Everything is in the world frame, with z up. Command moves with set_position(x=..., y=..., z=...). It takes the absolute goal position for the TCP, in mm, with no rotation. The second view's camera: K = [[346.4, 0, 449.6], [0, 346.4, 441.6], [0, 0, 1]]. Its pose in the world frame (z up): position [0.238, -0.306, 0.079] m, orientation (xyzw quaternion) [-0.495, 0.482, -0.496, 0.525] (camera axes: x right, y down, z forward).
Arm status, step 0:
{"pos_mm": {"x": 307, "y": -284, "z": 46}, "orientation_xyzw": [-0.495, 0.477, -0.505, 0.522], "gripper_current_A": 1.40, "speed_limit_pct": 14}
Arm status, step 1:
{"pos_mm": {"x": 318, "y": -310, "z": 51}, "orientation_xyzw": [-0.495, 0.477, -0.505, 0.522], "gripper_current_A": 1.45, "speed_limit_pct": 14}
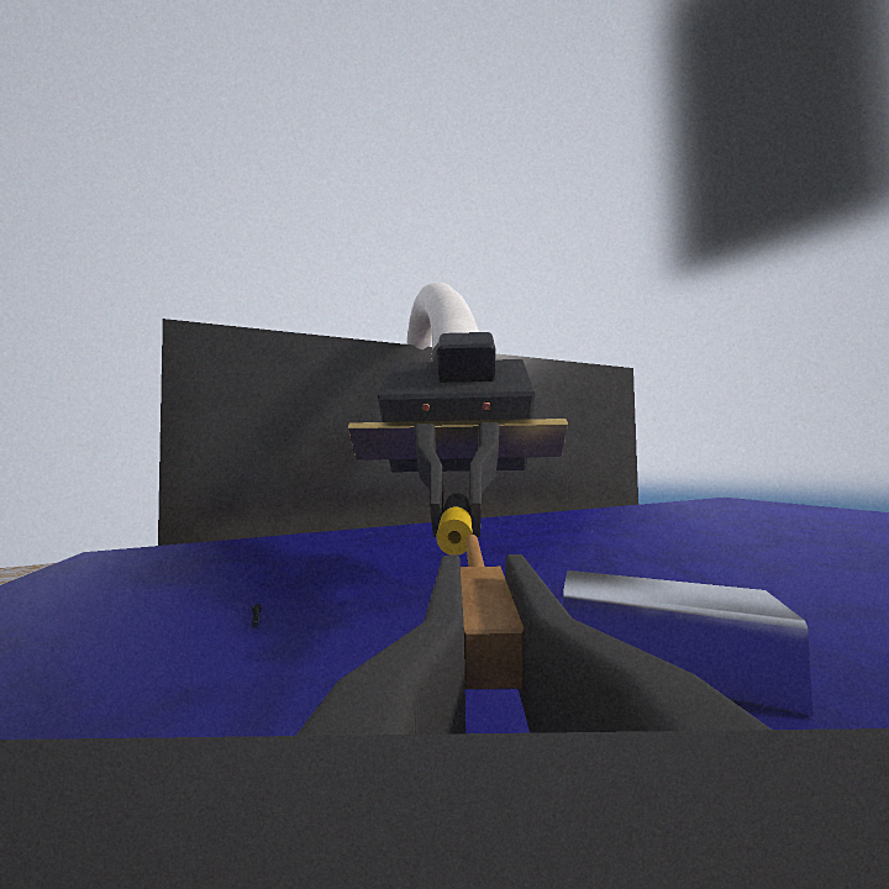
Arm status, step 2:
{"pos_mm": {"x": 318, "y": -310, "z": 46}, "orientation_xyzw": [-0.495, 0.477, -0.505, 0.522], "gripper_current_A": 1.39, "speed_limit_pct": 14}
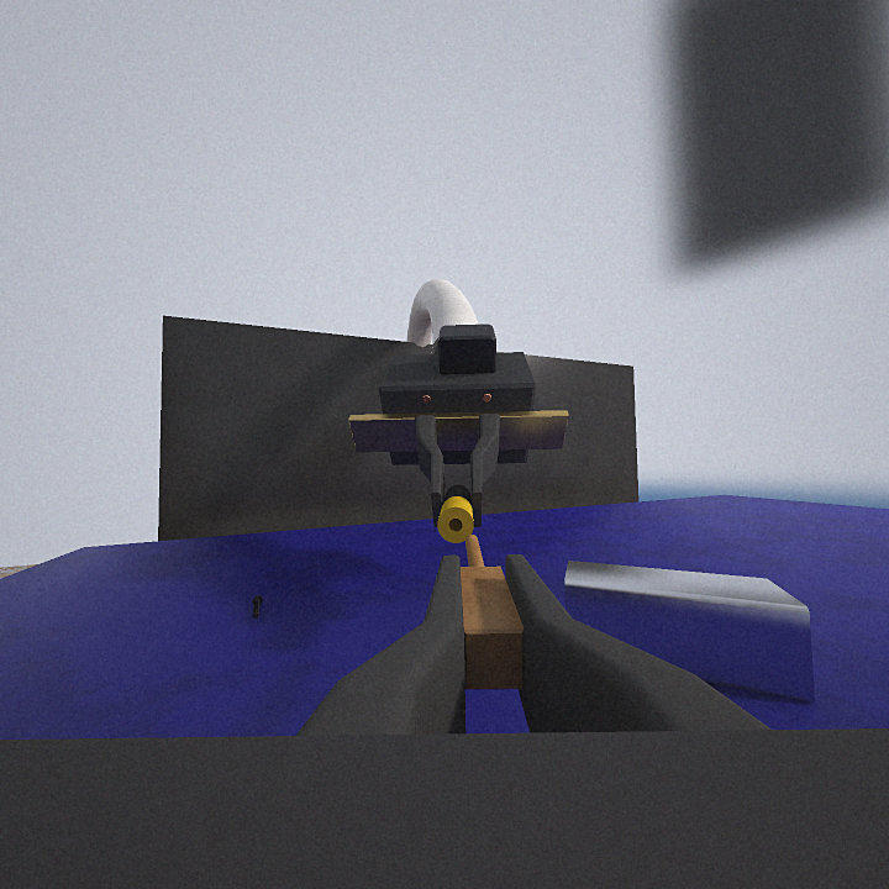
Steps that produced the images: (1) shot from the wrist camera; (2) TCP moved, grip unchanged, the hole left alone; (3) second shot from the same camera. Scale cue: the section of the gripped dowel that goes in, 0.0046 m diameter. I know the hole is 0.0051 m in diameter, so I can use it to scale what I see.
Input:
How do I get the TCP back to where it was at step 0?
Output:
set_position(x=307, y=-284, z=46)
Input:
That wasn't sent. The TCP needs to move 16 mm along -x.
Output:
set_position(x=302, y=-310, z=46)
